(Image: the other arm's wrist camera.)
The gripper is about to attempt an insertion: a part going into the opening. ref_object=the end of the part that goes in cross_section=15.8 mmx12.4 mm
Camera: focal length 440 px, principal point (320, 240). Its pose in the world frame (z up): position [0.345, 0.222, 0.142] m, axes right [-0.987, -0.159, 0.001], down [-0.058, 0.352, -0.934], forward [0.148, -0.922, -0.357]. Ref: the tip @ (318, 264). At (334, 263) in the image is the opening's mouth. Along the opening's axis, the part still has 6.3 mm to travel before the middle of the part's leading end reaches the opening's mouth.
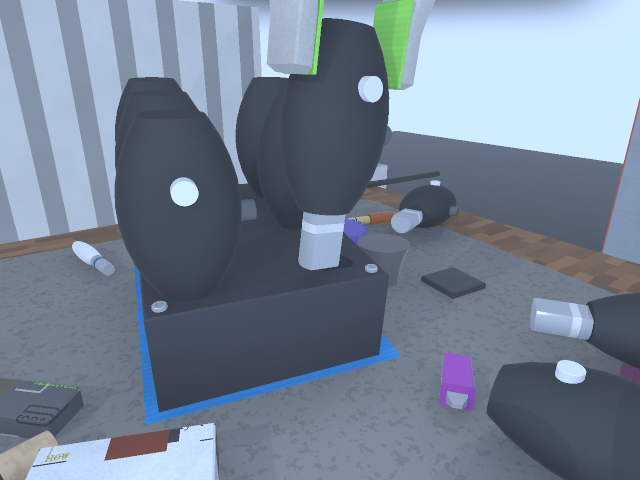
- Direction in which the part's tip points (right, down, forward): [-0.11, 0.95, 0.29]
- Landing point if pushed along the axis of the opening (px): (317, 278)
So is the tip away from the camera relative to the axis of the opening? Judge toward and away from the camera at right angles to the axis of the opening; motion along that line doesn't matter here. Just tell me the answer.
No
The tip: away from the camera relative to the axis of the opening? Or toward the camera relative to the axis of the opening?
Toward
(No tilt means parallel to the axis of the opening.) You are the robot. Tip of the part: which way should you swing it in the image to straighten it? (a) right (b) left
a
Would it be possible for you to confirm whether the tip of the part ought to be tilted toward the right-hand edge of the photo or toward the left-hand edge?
It ought to be tilted toward the right-hand edge.
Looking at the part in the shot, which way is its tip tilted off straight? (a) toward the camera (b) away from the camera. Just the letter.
a
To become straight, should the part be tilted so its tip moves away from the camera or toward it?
It should be tilted so its tip moves away from the camera.
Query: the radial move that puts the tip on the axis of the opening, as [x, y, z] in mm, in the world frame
[-5.1, -13.3, 0.9]
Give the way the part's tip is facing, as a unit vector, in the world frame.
[0.10, 0.09, -0.99]
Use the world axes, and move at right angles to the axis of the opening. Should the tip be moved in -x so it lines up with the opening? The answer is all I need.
Yes
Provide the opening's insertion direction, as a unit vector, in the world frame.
[0.05, -0.09, -0.99]
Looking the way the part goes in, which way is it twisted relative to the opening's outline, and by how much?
Counterclockwise, 12°
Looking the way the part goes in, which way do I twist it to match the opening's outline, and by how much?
Clockwise, 12°
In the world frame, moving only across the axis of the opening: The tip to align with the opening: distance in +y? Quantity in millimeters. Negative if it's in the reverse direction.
-13.3
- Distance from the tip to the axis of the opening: 14.3 mm
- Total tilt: 10°
